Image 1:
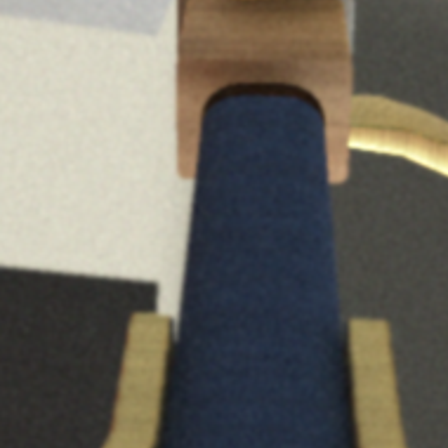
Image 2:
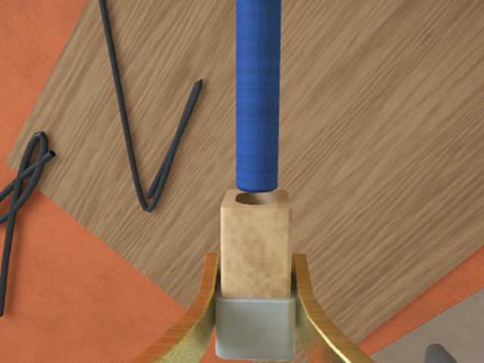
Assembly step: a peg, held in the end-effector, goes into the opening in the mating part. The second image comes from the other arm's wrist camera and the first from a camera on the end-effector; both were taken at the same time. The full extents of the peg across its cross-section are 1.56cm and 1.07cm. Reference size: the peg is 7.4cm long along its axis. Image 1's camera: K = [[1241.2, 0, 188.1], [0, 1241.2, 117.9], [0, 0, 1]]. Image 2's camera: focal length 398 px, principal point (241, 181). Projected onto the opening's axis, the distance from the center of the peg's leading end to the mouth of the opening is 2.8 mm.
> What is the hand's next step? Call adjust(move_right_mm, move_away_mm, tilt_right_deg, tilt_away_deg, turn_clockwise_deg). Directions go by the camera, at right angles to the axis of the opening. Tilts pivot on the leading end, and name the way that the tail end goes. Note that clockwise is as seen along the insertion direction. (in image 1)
adjust(0.0, 0.0, 0, 0, 0)
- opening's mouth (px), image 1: (262, 122)
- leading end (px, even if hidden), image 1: (262, 132)
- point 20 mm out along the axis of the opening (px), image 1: (261, 200)
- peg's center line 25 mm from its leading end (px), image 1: (260, 237)
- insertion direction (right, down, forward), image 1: [0.06, -0.44, 0.90]
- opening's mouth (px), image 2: (256, 197)
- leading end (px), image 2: (256, 187)
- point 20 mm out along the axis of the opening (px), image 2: (257, 120)
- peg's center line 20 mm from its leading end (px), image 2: (257, 109)
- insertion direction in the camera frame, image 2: [0.00, 0.98, 0.18]
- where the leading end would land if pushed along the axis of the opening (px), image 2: (256, 197)
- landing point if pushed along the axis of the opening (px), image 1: (262, 122)
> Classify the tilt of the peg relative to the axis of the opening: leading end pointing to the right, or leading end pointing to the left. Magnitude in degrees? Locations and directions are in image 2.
0.0 degrees
